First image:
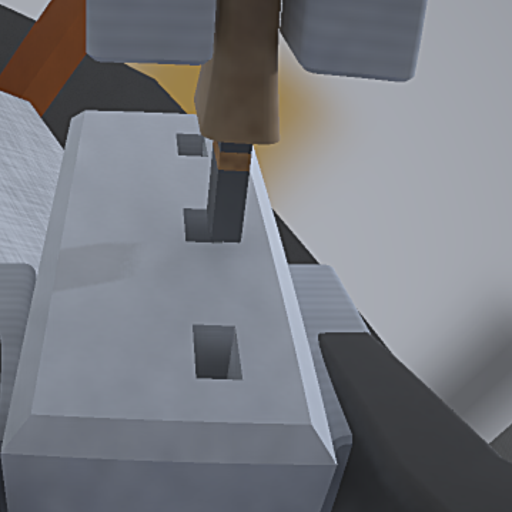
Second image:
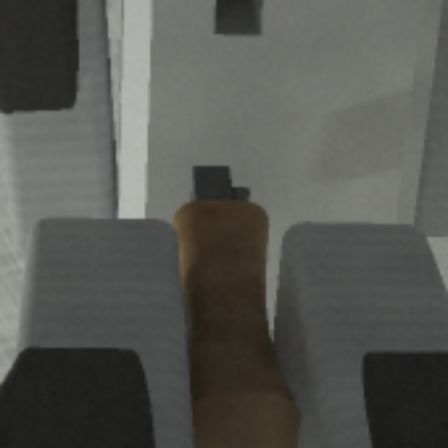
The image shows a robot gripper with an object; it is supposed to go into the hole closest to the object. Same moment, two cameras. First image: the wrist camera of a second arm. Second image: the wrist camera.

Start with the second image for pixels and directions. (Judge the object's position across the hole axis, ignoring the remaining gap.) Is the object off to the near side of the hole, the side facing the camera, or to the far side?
near

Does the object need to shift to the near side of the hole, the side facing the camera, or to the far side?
far

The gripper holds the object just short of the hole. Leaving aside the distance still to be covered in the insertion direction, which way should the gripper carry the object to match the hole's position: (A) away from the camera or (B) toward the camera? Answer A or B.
A

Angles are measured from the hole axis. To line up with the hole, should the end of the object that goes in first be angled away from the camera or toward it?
away

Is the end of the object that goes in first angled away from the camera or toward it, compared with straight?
toward

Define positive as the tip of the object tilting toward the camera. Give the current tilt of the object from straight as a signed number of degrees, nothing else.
2

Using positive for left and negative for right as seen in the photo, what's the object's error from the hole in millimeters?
+1.0 mm

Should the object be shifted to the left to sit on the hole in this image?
No

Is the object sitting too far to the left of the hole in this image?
Yes
